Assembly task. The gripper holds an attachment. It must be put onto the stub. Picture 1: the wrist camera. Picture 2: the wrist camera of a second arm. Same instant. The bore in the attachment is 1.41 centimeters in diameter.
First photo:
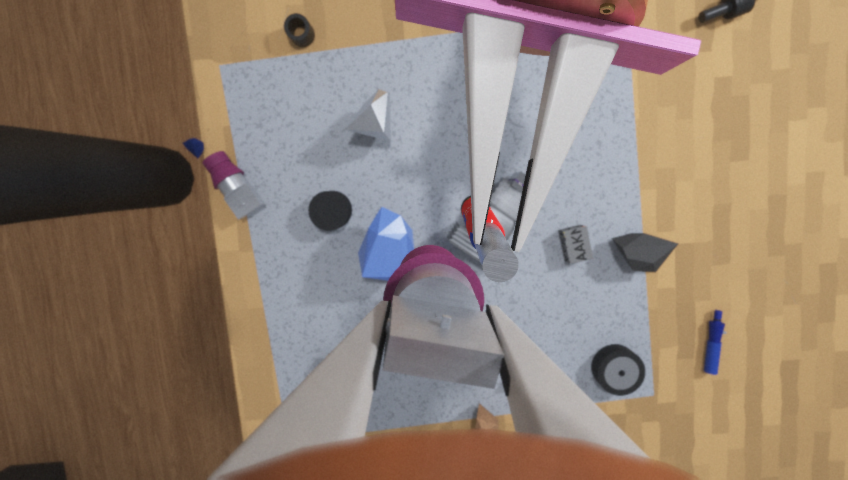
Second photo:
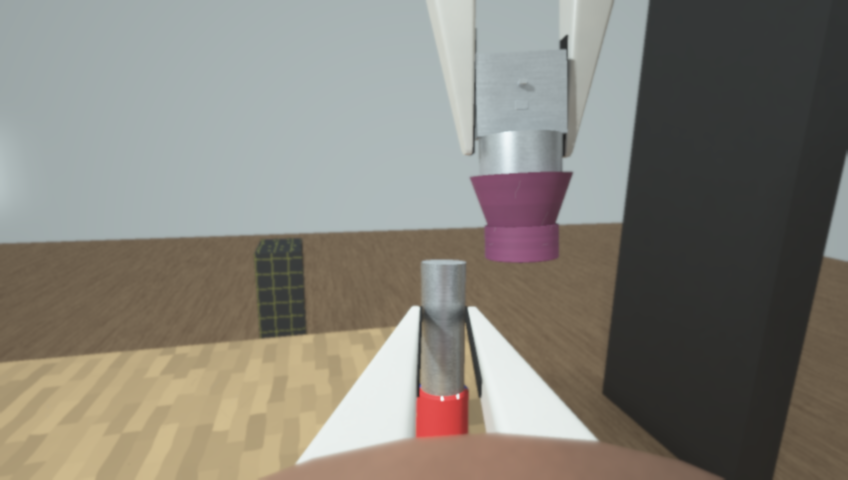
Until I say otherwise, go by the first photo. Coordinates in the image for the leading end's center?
(429, 274)
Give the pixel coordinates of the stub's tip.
(500, 265)
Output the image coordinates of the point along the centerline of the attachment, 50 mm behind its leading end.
(439, 340)
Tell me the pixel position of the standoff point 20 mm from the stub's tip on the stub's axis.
(510, 287)
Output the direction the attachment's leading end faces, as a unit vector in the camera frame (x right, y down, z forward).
[-0.04, -0.25, 0.97]
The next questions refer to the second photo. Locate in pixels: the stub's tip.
(443, 262)
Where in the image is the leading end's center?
(521, 257)
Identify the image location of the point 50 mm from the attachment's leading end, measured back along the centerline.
(518, 92)
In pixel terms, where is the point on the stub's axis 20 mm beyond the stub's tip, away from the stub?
(444, 193)
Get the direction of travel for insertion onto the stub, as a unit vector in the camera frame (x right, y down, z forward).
[-0.01, 1.00, 0.05]
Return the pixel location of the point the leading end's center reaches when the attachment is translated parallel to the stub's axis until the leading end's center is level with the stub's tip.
(521, 260)
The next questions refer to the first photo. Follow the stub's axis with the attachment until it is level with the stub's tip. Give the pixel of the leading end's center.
(429, 273)
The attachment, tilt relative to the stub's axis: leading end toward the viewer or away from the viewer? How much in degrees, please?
Away, 1°
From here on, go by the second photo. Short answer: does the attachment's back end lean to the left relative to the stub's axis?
Yes
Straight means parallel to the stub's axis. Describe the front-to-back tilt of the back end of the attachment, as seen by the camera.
Leaning toward the camera
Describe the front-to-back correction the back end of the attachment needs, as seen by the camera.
Leaning away from the camera
